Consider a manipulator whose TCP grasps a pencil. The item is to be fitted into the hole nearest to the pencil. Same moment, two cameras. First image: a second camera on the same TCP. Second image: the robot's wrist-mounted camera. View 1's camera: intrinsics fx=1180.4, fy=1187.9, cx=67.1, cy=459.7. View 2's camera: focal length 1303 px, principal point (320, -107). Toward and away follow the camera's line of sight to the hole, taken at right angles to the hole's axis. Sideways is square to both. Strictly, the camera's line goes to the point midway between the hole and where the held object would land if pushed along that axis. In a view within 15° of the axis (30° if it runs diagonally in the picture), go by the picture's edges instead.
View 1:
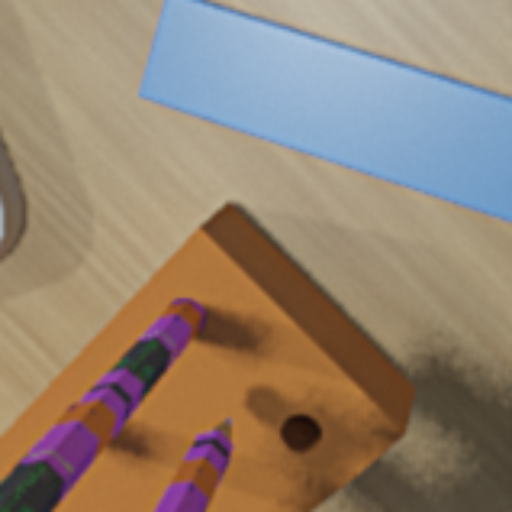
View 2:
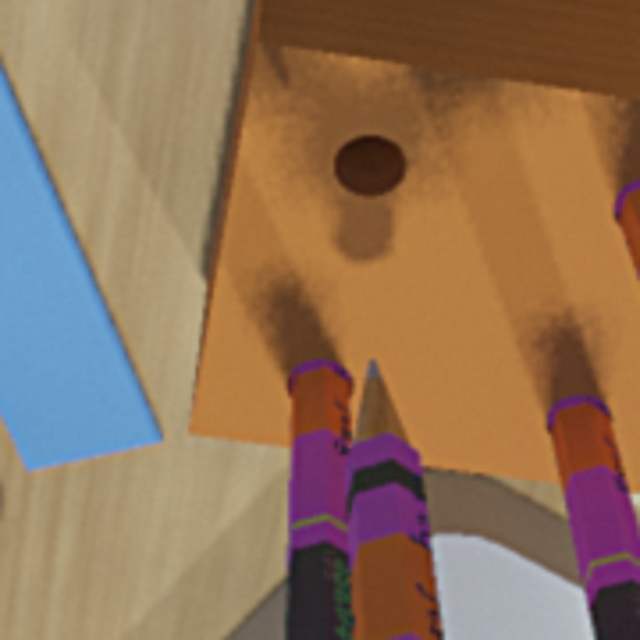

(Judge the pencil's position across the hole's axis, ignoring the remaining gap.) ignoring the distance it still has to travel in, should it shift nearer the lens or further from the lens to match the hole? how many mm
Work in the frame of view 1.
further from the lens, 2.4 mm
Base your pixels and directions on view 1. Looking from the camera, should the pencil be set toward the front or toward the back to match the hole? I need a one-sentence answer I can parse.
It should be set toward the back.
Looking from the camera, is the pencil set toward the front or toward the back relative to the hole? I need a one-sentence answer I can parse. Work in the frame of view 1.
It is set toward the front.
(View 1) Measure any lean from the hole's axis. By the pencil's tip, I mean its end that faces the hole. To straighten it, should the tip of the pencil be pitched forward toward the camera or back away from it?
The tip should be pitched back away from the camera.
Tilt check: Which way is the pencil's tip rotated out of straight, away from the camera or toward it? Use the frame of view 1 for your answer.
The tip is rotated 1.9° toward the camera.
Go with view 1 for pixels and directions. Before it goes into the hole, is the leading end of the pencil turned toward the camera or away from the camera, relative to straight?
toward
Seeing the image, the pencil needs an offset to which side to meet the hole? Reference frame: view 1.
The right
